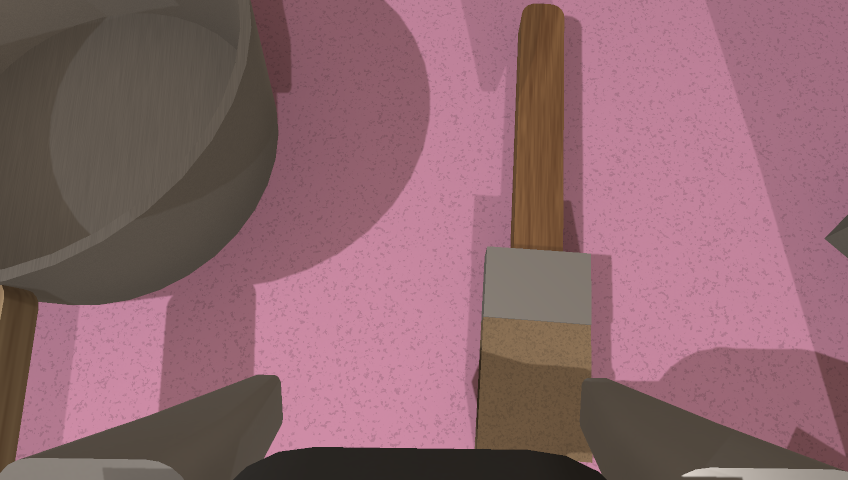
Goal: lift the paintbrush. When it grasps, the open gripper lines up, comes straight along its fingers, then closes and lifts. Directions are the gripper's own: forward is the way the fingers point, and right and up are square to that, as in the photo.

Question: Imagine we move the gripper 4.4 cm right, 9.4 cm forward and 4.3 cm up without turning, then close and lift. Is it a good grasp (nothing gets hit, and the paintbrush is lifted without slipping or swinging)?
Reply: Yes

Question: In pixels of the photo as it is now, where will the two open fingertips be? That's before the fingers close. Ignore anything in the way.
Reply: (453, 184) and (640, 184)

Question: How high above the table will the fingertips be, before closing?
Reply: 0.9 cm

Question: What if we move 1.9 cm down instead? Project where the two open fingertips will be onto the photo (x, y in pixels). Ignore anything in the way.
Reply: (285, 470) and (577, 474)

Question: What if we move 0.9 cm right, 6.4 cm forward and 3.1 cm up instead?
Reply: (356, 228) and (567, 228)
